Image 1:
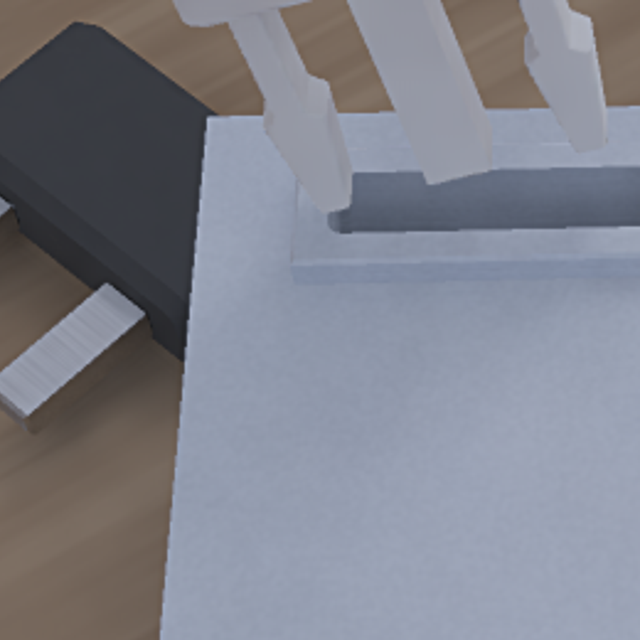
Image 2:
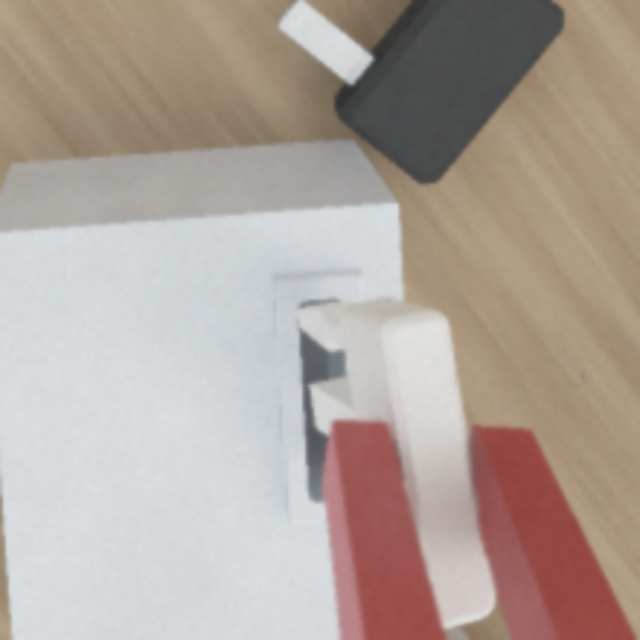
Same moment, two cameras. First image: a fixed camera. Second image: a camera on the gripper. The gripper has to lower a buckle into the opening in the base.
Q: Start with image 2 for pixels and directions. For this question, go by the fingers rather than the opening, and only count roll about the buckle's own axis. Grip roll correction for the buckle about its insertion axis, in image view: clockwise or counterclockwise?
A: clockwise

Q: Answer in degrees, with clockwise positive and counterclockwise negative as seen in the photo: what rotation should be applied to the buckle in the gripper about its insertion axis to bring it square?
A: +12°

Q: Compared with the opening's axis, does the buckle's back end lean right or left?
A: Right

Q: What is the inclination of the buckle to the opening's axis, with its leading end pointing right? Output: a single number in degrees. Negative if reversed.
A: -14

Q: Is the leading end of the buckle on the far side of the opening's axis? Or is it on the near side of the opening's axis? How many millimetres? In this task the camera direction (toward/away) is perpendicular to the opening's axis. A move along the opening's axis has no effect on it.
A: 2.8 mm to the near side

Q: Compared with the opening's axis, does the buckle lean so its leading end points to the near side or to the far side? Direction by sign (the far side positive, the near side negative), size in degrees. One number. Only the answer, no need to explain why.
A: +11

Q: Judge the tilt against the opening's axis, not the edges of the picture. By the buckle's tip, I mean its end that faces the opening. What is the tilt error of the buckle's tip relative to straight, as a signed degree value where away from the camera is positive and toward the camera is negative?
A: +11°

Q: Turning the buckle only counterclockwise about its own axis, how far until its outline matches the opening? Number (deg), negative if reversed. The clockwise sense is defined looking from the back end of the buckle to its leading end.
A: -3

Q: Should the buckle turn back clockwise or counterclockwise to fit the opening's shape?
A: clockwise
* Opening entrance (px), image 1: (498, 199)
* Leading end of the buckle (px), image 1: (462, 160)
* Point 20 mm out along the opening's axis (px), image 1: (481, 59)
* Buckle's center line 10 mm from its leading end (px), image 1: (426, 77)
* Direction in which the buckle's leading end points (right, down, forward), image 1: [0.27, 0.62, 0.73]
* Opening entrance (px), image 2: (325, 401)
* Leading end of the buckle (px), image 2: (330, 401)
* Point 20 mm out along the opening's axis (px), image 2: (347, 469)
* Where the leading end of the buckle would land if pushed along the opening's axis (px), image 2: (324, 383)
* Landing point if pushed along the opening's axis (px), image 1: (467, 200)

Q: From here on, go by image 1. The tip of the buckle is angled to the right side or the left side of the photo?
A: It is angled to the right side.

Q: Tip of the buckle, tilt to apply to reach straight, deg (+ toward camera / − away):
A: -13°

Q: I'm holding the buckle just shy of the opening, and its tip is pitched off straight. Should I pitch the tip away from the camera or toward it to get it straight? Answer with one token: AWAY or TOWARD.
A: AWAY
